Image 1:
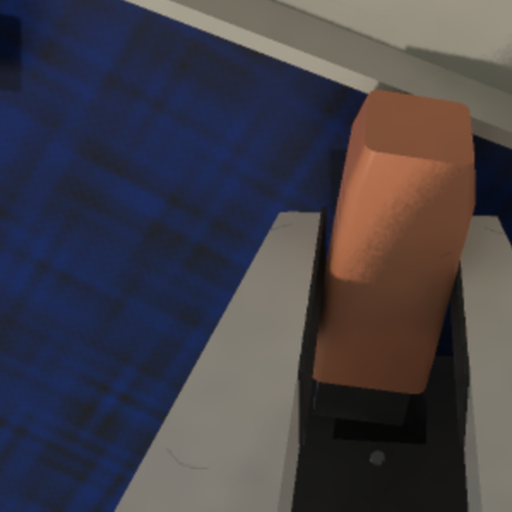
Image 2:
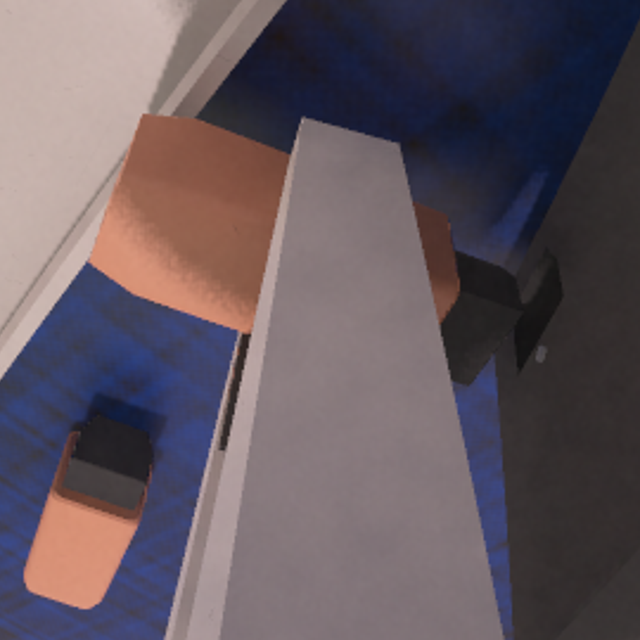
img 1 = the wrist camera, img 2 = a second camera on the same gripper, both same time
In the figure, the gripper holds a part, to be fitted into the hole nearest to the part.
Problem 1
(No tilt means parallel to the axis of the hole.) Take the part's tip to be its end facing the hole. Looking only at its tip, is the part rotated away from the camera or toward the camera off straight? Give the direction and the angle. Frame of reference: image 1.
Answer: Away from the camera, 3°
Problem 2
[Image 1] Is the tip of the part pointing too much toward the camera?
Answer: No
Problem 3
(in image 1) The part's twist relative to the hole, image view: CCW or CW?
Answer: CCW
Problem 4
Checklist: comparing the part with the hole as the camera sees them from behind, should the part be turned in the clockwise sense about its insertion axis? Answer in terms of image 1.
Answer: Yes
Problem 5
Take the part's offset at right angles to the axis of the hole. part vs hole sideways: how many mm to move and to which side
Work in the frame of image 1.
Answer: 3.5 mm, right
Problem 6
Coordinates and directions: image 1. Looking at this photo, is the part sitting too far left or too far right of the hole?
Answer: It's sitting too far left.
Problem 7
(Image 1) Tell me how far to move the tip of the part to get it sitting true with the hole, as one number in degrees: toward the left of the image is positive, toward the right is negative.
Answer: -9°
